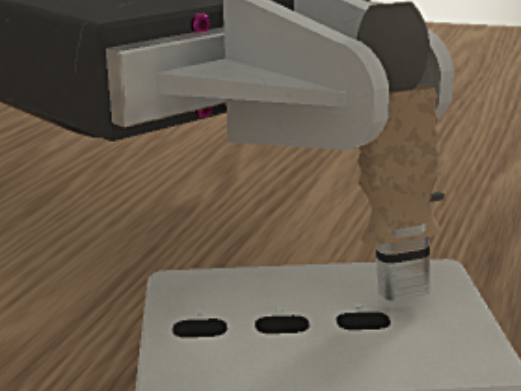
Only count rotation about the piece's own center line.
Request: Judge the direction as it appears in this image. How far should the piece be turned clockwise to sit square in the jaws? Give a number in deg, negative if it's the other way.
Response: -26.1
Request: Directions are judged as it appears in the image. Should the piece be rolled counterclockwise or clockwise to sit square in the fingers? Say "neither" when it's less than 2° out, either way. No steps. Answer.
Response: counterclockwise
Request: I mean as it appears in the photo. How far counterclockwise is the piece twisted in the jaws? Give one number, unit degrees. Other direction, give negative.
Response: -26.1
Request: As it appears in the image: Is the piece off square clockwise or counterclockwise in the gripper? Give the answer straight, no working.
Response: clockwise
